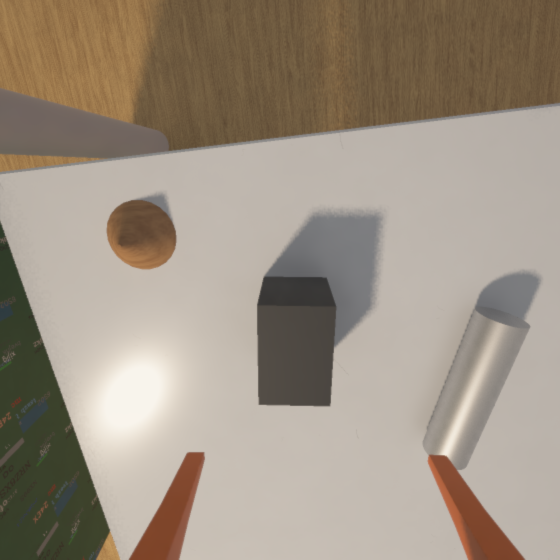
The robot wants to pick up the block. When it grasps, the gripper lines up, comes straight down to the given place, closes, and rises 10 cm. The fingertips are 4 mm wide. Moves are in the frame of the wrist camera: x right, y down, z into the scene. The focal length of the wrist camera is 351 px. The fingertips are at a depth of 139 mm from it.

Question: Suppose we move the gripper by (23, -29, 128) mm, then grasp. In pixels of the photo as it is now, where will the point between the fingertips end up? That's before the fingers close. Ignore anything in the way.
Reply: (329, 334)

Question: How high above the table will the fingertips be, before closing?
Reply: 48 mm

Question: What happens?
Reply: A finger hits the block on the way in.
